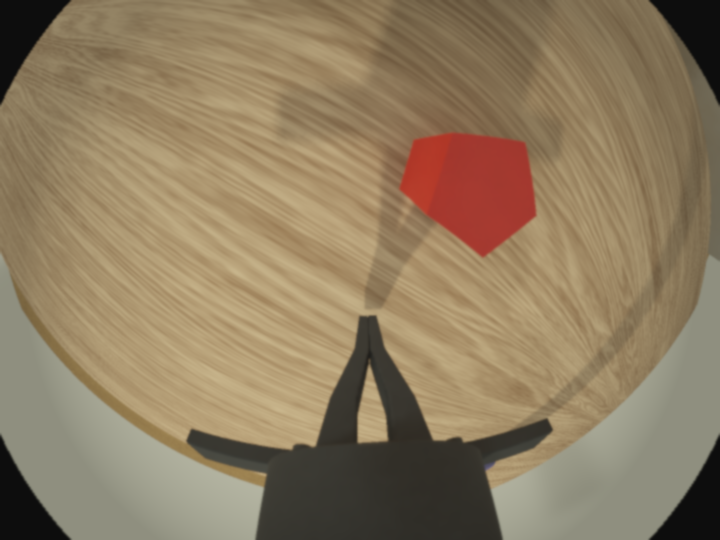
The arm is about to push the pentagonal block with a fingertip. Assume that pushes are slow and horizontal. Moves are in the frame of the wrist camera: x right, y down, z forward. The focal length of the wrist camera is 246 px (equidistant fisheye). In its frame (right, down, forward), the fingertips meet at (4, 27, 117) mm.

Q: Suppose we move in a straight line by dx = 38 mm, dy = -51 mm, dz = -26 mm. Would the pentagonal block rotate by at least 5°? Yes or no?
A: Yes

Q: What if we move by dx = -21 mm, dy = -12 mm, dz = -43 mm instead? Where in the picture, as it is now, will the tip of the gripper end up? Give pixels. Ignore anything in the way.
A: (305, 316)
